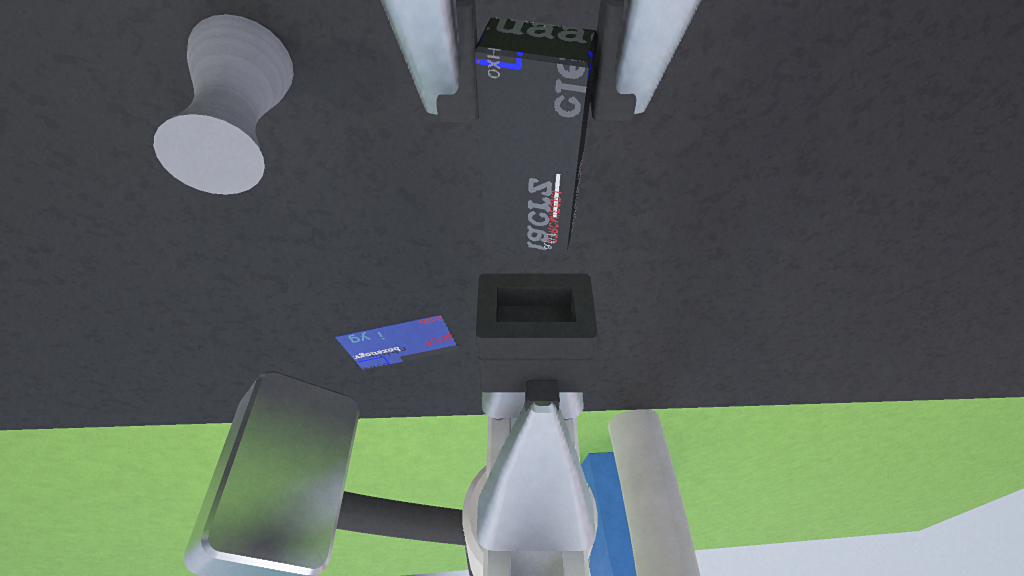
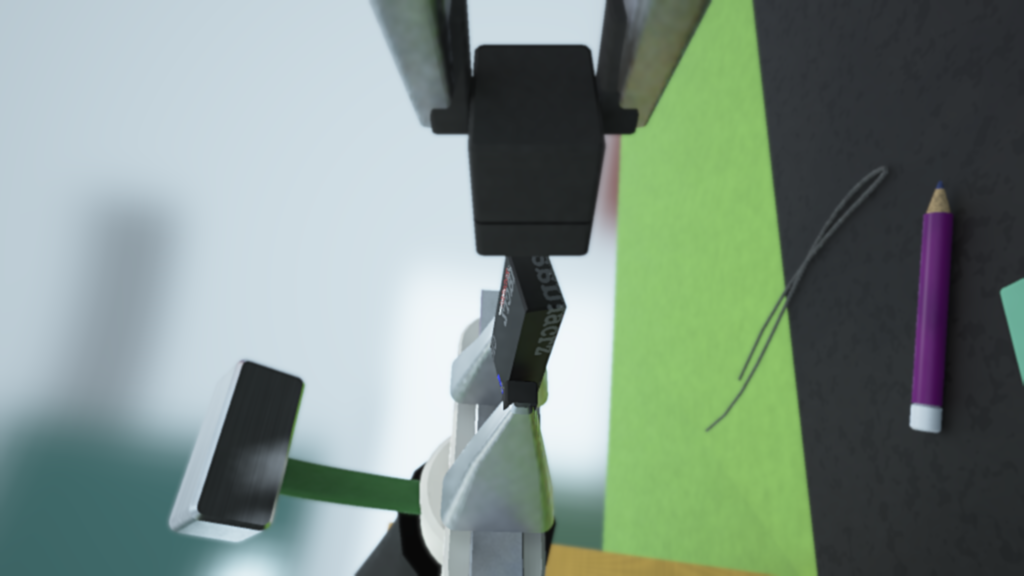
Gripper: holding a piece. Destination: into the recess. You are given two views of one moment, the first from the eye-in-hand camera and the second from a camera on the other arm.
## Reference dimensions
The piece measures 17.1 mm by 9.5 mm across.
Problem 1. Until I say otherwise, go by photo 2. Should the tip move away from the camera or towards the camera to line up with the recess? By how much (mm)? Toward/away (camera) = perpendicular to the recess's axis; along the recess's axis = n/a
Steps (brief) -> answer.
Photo 2: tip at (536, 276), recess at (530, 200)
Photo 1: tip at (530, 231), recess at (535, 304)
Let g be the gap along the axis, d the offset away from photo 2's camera, and s the offset to the right in photo 2
s ≈ 1.8 mm
In photo 2 it looks 16.6 mm out along the axis: 0.71 g - 0.7 d + 0.01 s = 16.6
In photo 1 it looks -1.8 mm across the axis (right is positive): 0.99 d - 0.12 s = -1.8
Solving: g = 21.8 mm, d = -1.6 mm
Answer: 1.6 mm away
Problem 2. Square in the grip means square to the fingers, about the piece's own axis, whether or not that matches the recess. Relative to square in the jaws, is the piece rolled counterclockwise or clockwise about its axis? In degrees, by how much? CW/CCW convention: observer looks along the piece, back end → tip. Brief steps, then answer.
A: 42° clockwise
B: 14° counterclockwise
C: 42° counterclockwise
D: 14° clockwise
Across its tip, its midline runs from (518, 279) to (554, 274)
Square in the fingers, that would run from (517, 275) to (554, 278)
So it's rolled about 14° clockwise
Answer: D
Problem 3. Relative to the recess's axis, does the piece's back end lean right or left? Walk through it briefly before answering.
Tip at (536, 276)
30 mm back along its center line: (518, 346)
If it were straight, that would be at (532, 346)
The difference has a component of 13.4 px left
At about 3.82 px/mm, that's 13.4 / 3.82 = 3.5 mm
Its back end leans asin(3.5 / 30) = 7° that way, so its tip points right
Answer: left
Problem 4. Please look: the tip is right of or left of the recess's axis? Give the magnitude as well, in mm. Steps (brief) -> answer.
Tip at (536, 276), recess at (530, 200)
Gap along the axis ≈ 21.7 mm
Pushed straight in, it lands at (540, 206)
Its miss has a component of 9.7 px right
Scale that way ≈ 5.27 px/mm
Offset = 9.7 / 5.27 = 1.8 mm
Answer: 1.8 mm right
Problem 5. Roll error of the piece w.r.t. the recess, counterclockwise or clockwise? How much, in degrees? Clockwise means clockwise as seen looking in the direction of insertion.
14° clockwise
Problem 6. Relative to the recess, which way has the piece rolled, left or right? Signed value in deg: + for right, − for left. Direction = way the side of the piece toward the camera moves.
14
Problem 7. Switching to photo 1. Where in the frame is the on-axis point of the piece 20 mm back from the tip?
(533, 159)
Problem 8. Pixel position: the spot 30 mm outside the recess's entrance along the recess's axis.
(540, 206)
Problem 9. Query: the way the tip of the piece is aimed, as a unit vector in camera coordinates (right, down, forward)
[0.00, 0.58, 0.82]
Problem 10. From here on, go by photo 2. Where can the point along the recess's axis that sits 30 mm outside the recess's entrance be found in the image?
(527, 292)
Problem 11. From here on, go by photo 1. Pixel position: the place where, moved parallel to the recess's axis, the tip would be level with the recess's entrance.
(528, 298)
